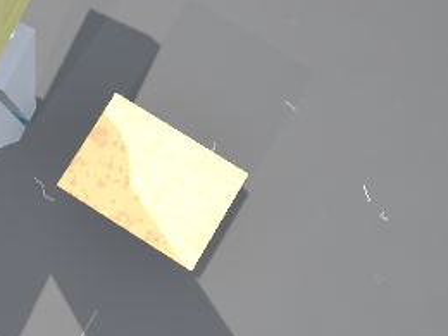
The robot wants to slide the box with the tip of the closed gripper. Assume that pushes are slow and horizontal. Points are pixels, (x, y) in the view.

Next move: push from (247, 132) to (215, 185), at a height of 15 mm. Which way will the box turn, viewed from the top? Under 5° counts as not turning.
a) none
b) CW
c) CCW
b

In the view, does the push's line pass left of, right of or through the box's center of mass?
Right of it
